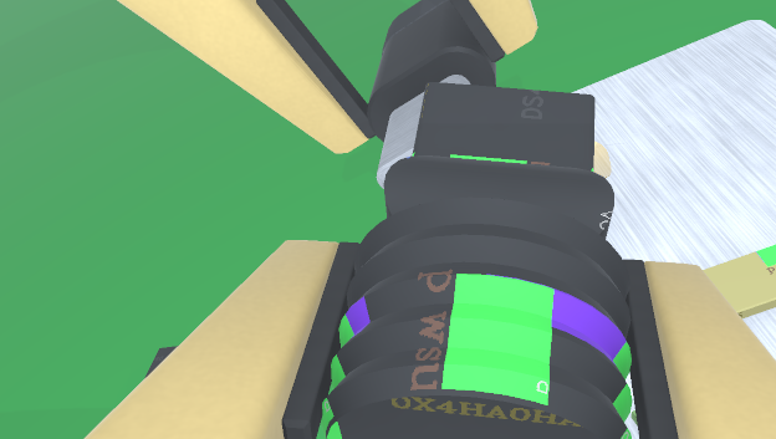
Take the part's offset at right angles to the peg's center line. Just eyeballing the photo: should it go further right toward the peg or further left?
It should go further left.
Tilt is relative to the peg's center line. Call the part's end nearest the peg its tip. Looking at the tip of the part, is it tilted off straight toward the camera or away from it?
Toward
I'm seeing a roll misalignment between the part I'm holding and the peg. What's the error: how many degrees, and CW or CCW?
35° CW
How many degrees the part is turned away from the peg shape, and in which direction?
35° clockwise
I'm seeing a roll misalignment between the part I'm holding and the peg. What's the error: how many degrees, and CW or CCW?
35° CW
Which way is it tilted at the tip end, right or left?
right
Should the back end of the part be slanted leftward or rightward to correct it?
It should be slanted rightward.
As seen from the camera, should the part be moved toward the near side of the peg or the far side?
far
